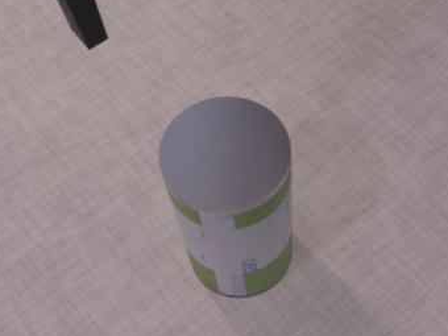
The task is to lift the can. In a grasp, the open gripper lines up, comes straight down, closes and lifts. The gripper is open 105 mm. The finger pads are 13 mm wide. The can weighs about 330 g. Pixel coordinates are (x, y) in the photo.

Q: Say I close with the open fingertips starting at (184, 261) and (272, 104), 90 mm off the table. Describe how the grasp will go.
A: It's held firmly, and lifts cleanly.
